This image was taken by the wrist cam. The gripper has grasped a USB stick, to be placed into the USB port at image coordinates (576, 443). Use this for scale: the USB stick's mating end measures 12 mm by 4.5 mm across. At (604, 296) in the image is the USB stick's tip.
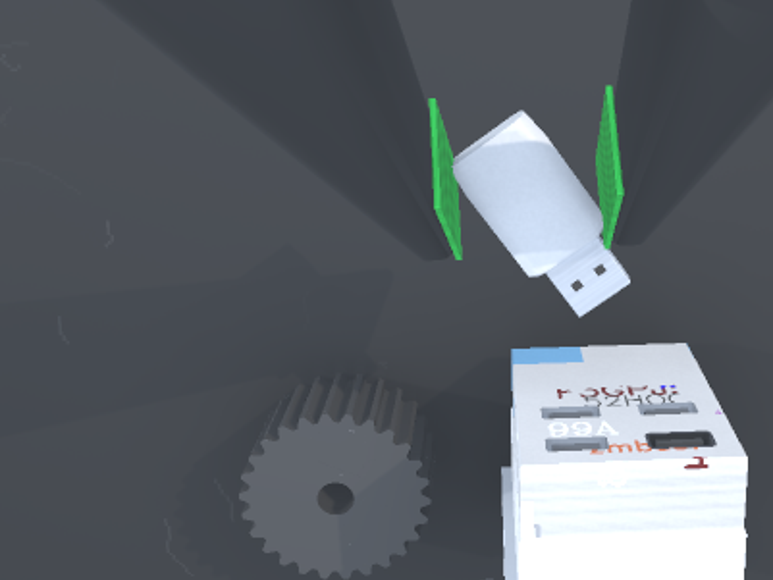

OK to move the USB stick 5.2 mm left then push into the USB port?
Not yet. Swing the USB stick's tail end 35 deg right and 4 deg away from the camera, pivoting on its tip. Then make that move, and slide it straight in.
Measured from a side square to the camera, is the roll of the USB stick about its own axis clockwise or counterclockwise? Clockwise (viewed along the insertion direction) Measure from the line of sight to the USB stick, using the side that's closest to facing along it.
clockwise
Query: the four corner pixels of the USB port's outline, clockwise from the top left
(544, 438), (606, 436), (609, 449), (546, 451)
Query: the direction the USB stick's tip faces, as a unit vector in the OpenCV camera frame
[0.58, 0.77, 0.27]
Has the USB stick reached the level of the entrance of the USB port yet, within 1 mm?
no
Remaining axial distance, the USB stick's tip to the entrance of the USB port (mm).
31.7 mm
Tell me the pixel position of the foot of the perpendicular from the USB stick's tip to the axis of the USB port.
(577, 296)
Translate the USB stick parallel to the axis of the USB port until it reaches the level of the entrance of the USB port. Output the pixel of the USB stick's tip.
(602, 444)
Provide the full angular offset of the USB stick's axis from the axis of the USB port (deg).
35
